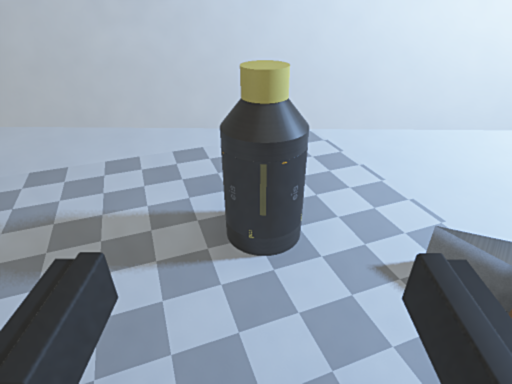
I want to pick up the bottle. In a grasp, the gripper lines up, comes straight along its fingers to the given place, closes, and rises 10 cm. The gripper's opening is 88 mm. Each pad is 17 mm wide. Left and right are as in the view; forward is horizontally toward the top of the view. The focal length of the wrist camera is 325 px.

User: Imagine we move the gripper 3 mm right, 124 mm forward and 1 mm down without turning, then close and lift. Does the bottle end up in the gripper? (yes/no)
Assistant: yes

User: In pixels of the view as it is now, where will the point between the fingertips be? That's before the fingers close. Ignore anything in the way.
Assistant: (262, 129)
